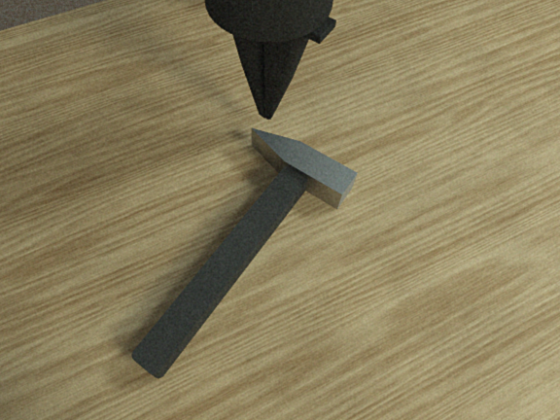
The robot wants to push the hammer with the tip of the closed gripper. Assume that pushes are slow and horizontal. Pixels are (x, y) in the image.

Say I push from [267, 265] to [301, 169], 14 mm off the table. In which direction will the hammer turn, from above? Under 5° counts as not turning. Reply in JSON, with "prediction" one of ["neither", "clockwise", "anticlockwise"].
{"prediction": "clockwise"}
